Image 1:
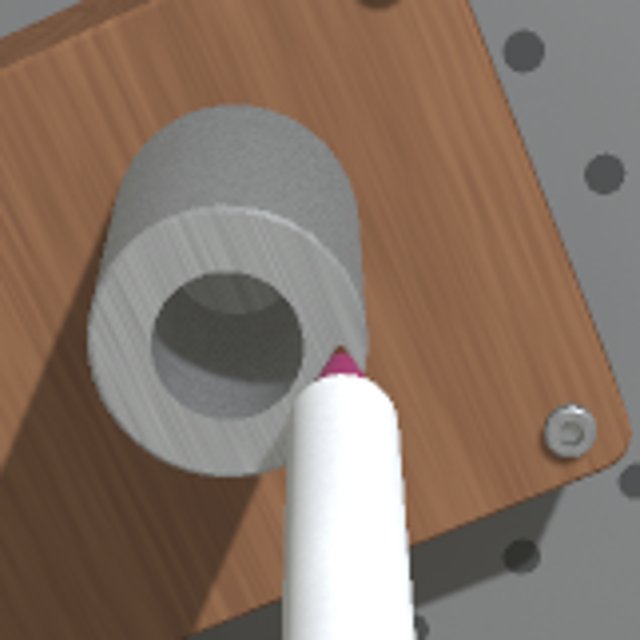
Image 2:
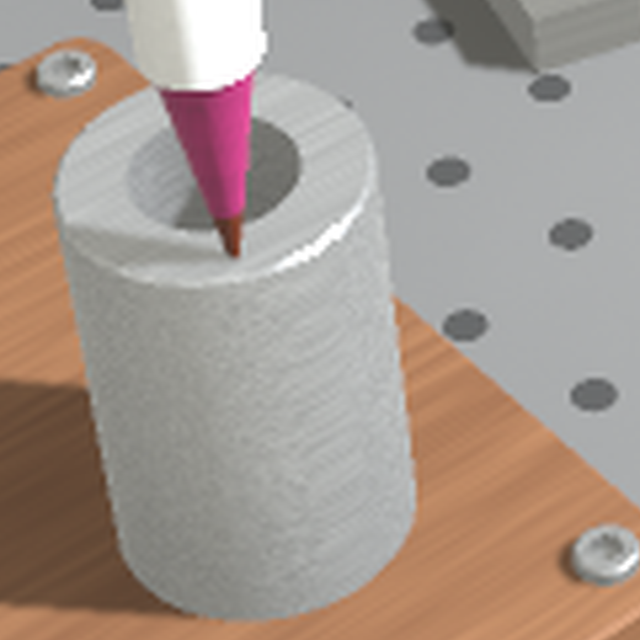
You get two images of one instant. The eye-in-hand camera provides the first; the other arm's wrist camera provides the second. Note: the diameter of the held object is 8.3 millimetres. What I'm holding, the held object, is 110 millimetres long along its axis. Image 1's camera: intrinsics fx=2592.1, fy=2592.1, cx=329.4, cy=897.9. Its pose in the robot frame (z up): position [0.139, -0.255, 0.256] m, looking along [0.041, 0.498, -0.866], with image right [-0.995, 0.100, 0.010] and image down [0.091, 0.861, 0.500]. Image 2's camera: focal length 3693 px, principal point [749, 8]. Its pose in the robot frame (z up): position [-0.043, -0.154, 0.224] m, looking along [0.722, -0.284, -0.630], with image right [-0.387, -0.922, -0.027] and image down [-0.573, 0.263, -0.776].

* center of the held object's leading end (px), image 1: [340, 350]
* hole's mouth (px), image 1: [227, 346]
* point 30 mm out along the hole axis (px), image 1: [217, 480]
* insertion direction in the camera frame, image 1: [-0.01, -0.50, 0.87]
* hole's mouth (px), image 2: [213, 171]
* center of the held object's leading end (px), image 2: [234, 255]
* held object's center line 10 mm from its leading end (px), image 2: [215, 144]
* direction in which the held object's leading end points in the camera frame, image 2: [0.03, 0.78, 0.63]
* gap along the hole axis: 0.2 mm
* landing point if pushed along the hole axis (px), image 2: [234, 256]
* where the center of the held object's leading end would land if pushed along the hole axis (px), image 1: [340, 349]

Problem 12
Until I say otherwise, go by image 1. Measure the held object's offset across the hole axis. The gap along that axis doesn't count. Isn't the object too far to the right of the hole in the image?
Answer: Yes

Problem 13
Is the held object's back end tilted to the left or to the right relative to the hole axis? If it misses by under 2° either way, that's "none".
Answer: none
